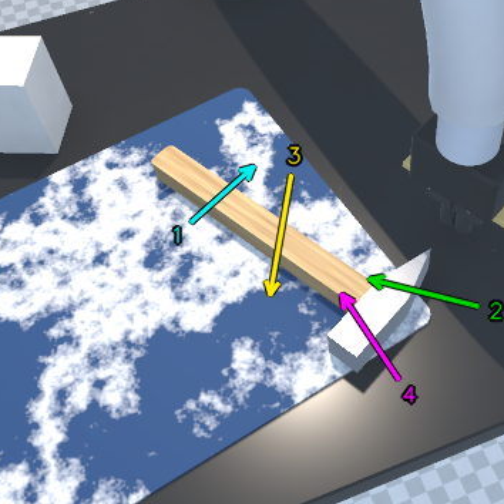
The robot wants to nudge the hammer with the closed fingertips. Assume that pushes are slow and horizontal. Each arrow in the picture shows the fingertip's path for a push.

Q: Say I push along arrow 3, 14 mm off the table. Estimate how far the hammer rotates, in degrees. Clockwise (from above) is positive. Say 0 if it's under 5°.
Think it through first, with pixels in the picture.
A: The push goes from [291, 175] to [270, 294].
In the picture, it goes mostly down.
The center of mass is at [363, 302].
The push's line passes left of the center of mass.
Pushing down, left of the center of mass, turns it counterclockwise.
Answer: -44
